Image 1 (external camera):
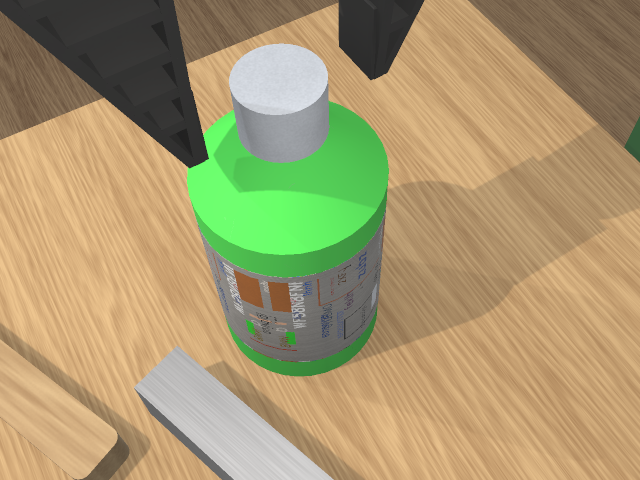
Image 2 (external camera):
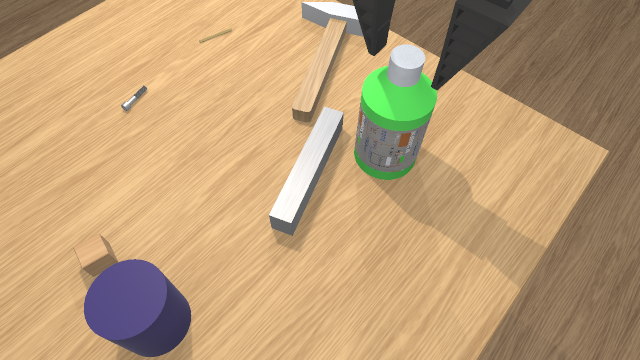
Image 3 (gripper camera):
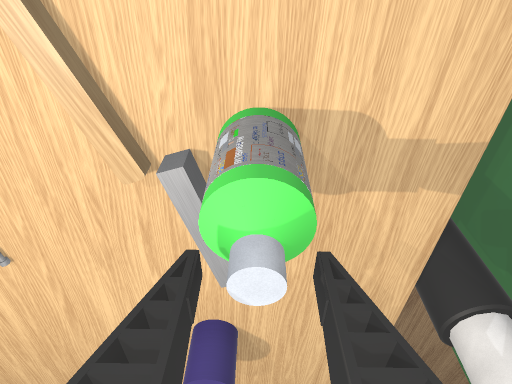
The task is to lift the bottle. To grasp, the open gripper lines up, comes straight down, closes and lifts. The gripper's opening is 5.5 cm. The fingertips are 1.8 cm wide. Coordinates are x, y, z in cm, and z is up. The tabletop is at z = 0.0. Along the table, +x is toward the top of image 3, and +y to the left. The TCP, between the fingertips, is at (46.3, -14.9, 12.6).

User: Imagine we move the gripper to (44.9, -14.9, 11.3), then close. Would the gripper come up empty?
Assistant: No.
